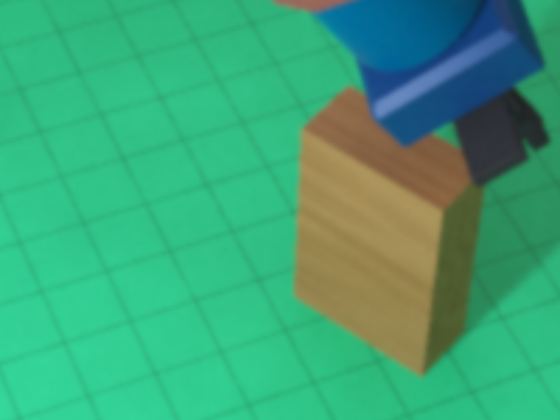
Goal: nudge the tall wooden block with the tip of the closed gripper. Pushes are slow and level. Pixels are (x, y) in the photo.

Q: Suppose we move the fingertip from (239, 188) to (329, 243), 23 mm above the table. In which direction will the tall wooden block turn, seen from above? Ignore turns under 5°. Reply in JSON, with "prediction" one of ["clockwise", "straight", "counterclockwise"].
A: {"prediction": "straight"}

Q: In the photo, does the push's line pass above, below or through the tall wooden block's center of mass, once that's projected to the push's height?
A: Through it

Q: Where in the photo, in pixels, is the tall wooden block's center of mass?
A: (385, 234)
